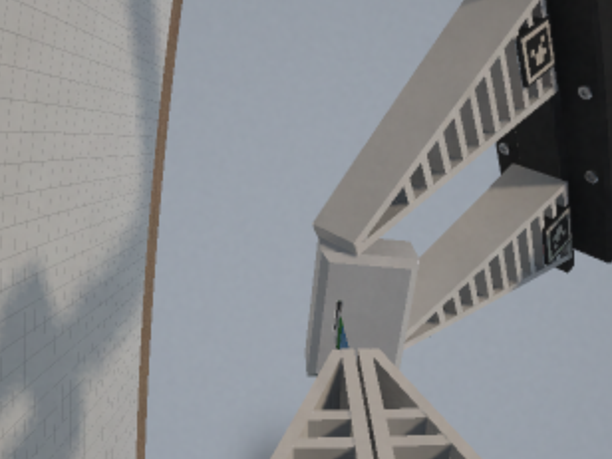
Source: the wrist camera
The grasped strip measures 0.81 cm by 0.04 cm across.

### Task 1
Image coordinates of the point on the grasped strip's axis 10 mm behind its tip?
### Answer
(340, 342)
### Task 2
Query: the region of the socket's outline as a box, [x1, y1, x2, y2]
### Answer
[333, 301, 341, 331]
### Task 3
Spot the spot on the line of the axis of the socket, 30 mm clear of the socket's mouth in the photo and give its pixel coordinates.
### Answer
(348, 374)
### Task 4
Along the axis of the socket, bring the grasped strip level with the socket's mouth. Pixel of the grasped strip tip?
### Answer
(334, 312)
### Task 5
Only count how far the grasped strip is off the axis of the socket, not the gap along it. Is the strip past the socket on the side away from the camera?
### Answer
No
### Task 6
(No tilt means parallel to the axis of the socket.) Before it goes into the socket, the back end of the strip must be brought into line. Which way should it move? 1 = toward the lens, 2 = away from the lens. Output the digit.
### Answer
2
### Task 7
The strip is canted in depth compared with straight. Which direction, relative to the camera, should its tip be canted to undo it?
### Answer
Toward the camera
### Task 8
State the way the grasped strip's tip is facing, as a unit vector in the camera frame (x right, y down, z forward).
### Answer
[-0.04, -0.35, 0.94]
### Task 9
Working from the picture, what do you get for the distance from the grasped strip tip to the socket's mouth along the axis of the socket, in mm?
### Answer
8.1 mm
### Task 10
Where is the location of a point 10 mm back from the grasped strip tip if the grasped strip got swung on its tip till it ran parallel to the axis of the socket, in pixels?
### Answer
(340, 345)
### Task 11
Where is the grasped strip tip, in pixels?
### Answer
(337, 326)
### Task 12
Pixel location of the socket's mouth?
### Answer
(337, 316)
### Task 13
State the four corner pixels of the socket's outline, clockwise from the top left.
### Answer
(337, 301), (341, 301), (337, 331), (333, 331)
